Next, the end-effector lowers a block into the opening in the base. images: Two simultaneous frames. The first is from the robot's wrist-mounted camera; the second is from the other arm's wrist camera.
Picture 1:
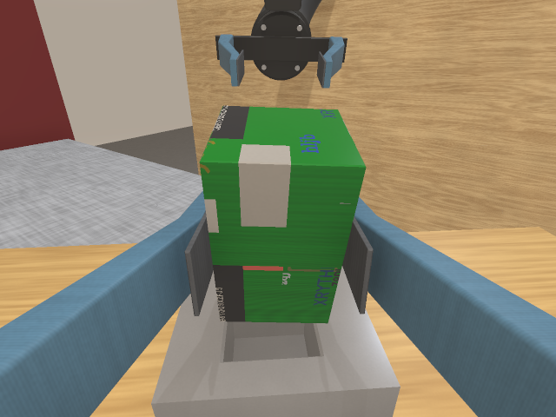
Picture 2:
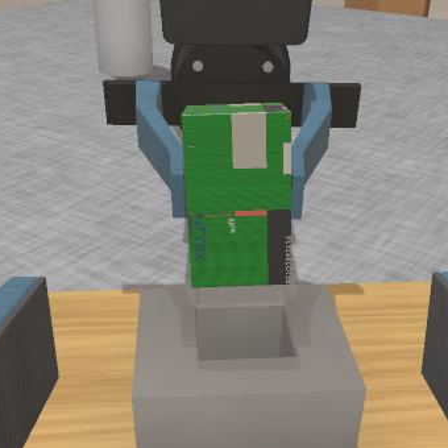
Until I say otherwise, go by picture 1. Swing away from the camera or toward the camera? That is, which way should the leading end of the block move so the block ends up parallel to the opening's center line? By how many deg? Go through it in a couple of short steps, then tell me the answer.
If it were straight, the block would be seen about 51° from end-on
It's seen about 40° from end-on
Its rear end leans 51 - 40 = 11° toward the camera, so its leading end points away from the camera
So: Toward, 11°
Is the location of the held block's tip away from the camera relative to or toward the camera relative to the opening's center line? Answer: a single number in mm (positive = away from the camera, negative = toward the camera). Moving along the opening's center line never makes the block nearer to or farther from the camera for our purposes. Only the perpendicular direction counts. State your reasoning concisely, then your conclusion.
Picture 1: leading end at (274, 280), opening at (270, 319)
Picture 2: leading end at (240, 270), opening at (244, 329)
Let g be the gap along the axis, d the offset away from picture 1's camera, and s the offset to the right in picture 1
s ≈ 2.0 mm
In picture 1 it looks 14.1 mm out along the axis: 0.7 g + 0.72 d - 0.01 s = 14.1
In picture 2 it looks 23.0 mm out along the axis: 0.82 g - 0.57 d - 0.04 s = 23.0
Solving: g = 24.9 mm, d = -4.6 mm
So: -4.6
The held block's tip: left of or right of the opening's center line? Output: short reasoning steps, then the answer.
Leading end at (274, 280), opening at (270, 319)
Gap along the axis ≈ 25.0 mm
Pushed straight in, it lands at (274, 327)
Its miss has a component of 4.8 px right
Scale that way ≈ 2.33 px/mm
Offset = 4.8 / 2.33 = 2.1 mm
So: Right
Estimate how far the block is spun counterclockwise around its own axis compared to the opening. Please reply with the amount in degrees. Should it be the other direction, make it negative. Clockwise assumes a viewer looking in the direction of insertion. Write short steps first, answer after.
Across its leading end, its midline runs from (226, 279) to (321, 281)
Matched to the opening, that would run from (226, 281) to (320, 279)
So it's rolled about 3° clockwise
So: -3
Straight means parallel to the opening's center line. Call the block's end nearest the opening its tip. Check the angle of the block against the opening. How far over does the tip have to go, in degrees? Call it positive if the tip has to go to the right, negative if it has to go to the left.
+2°
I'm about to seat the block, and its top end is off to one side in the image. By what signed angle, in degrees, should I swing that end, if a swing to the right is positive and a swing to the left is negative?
-2°
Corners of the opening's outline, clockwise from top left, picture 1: (230, 292), (305, 288), (320, 353), (222, 359)
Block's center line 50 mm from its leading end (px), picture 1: (280, 166)
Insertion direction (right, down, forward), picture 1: [0.01, 0.90, 0.43]
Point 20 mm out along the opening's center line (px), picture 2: (245, 287)
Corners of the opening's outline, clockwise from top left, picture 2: (197, 305), (283, 303), (296, 355), (200, 358)
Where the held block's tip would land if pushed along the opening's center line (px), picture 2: (238, 323)
